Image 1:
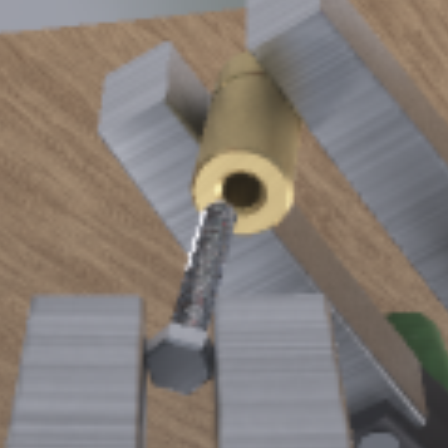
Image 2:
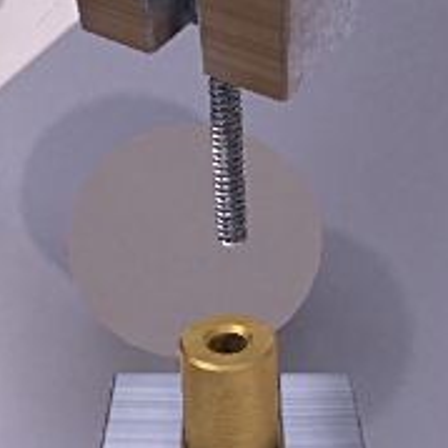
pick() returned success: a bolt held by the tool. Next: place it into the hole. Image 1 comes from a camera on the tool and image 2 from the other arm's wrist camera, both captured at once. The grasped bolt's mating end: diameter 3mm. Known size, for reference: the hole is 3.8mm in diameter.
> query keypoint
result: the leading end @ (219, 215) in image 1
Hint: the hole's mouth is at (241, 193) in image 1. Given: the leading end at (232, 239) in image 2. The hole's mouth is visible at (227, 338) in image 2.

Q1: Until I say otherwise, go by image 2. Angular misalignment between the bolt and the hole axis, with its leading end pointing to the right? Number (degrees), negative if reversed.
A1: 1
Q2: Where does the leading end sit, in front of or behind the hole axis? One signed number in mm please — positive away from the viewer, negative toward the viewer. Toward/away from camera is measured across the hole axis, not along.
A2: 3
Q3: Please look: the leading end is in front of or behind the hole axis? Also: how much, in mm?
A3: Behind, 3 mm
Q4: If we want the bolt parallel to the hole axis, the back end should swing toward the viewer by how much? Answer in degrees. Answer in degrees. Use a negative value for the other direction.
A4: 2
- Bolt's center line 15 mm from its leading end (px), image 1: (195, 305)
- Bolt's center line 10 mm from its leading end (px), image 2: (227, 143)
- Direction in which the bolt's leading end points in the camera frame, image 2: [0.04, 0.96, 0.26]
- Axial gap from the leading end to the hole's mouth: 10 mm
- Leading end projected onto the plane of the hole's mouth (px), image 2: (234, 321)
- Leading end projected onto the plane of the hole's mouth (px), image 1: (230, 165)
